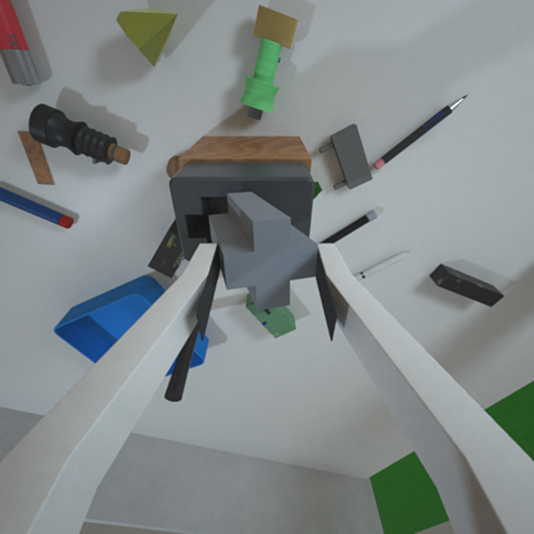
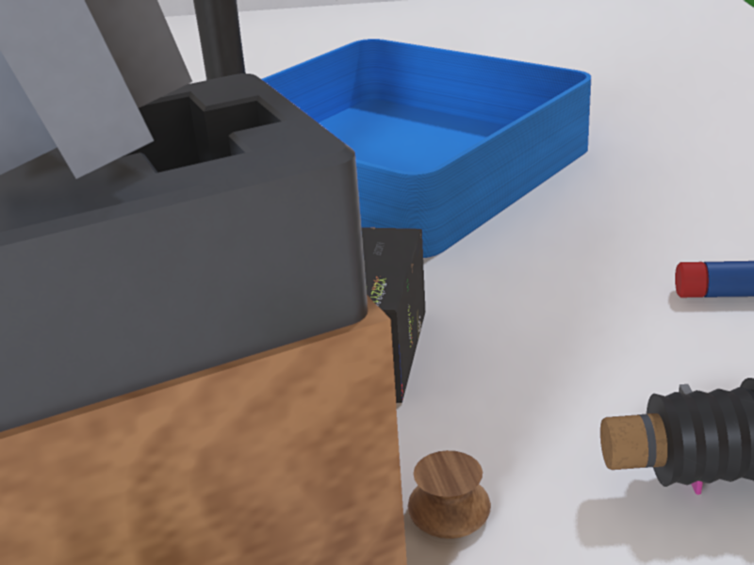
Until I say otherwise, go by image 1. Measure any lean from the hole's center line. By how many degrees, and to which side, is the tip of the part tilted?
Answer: 11° to the left
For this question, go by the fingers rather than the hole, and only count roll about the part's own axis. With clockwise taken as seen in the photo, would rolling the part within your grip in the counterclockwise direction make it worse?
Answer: Yes
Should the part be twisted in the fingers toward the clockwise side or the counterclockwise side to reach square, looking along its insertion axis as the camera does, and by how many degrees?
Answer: the clockwise side, 2 degrees
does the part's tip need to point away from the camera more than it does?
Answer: no
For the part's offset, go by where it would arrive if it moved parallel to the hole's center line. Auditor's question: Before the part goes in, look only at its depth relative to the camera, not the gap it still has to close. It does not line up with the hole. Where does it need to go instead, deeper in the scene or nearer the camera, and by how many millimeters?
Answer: Deeper in the scene, 11.7 mm
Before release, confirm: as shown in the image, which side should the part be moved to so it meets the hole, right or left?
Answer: Left
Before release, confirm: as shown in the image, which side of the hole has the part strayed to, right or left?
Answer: Right
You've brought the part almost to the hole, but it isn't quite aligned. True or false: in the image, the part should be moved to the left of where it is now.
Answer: True
